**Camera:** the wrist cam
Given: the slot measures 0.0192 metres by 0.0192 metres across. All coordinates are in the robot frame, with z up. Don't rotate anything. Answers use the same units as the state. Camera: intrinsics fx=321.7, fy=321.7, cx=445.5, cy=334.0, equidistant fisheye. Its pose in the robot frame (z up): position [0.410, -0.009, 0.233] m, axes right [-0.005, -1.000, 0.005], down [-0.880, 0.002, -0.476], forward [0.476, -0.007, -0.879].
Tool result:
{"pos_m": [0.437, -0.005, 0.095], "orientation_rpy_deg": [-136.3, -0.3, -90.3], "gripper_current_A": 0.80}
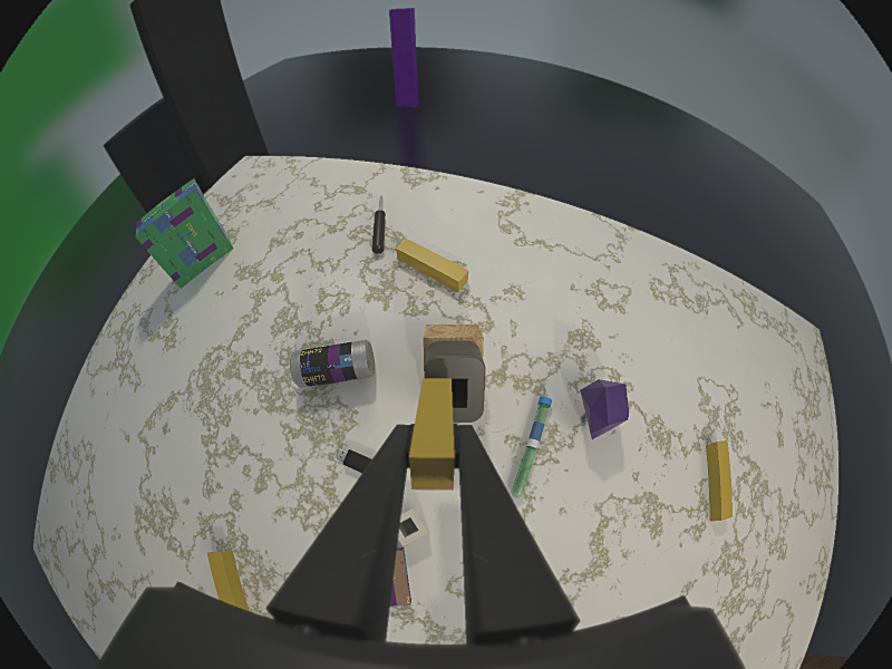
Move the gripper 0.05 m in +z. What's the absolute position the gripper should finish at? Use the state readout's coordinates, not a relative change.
[0.437, -0.005, 0.145]
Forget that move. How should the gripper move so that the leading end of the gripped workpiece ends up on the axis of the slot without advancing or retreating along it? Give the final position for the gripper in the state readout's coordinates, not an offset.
[0.433, -0.013, 0.091]
